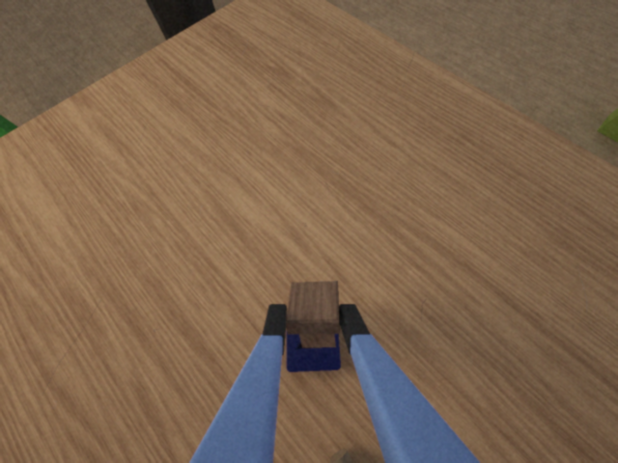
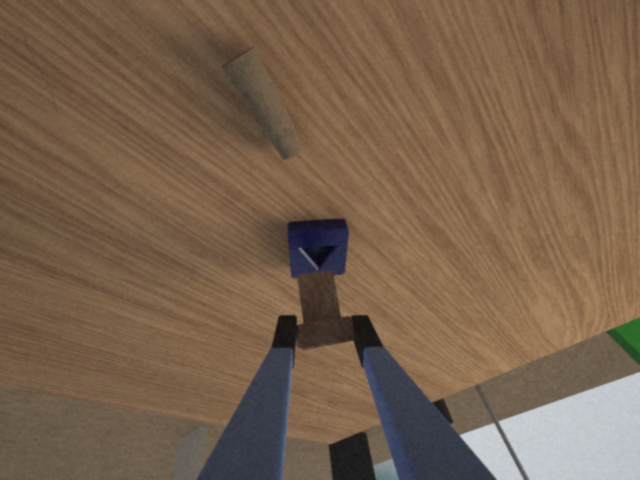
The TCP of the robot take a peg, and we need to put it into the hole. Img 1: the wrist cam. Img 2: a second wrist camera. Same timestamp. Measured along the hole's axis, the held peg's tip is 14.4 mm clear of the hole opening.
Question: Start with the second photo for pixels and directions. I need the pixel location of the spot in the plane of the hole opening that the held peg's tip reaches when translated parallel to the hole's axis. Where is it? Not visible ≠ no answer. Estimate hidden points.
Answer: [311, 255]
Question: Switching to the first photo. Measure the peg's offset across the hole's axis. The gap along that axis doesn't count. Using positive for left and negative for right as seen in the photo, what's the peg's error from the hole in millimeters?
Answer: -4.3 mm
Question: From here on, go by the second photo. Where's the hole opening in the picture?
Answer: [318, 255]
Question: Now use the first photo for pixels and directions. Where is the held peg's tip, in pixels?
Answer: [319, 338]
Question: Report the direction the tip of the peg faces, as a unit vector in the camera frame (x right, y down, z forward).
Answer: [0.11, 0.80, 0.59]
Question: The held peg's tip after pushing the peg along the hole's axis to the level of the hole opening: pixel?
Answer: [319, 338]
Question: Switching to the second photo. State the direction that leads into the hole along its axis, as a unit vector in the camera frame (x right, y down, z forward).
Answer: [-0.13, -0.64, 0.76]
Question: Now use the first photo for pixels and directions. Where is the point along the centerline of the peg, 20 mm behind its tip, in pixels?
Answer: [315, 317]
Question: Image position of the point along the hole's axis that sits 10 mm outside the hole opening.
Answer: [312, 338]
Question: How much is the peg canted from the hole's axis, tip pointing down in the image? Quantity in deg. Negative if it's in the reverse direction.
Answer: +32
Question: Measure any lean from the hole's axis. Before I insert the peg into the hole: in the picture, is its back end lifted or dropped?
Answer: Lifted
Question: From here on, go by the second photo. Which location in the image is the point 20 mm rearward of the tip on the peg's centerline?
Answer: [319, 313]
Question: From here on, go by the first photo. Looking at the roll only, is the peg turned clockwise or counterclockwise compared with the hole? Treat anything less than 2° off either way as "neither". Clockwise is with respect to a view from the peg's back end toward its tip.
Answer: Clockwise
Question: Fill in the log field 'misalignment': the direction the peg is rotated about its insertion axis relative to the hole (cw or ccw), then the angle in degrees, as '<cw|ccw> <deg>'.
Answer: cw 3
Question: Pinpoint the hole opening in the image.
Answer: [312, 338]
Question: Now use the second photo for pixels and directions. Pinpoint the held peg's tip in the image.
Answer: [313, 274]
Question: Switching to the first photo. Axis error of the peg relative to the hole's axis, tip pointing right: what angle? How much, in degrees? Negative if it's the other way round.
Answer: +5
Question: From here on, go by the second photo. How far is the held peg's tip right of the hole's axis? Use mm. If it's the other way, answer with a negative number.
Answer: -4.3
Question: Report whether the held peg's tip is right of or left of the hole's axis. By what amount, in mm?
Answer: 4.3 mm left
